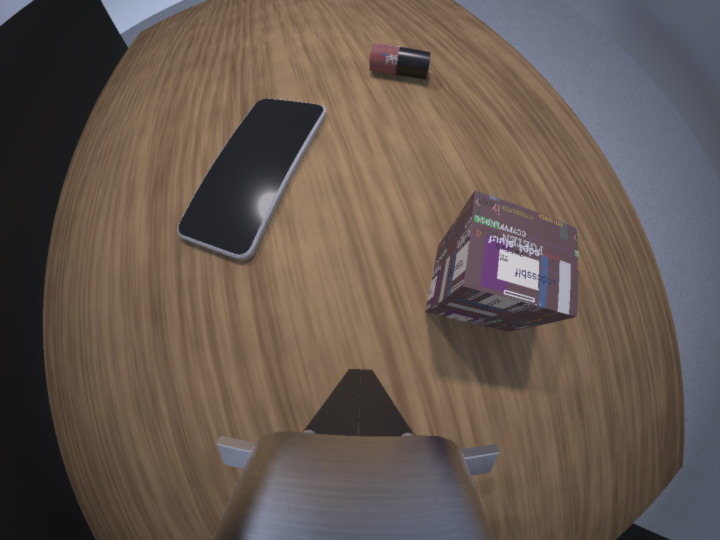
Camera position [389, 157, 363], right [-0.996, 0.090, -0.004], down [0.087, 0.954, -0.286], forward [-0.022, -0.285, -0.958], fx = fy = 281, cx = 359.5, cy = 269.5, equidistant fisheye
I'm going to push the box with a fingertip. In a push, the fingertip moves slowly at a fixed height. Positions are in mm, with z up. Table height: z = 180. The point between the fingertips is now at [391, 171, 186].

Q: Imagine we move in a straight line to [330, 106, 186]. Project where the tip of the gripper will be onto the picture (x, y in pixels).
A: [440, 265]

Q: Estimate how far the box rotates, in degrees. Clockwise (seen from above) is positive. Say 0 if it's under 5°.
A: 15

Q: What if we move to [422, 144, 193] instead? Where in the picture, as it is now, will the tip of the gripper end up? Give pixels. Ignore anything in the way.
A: [305, 334]
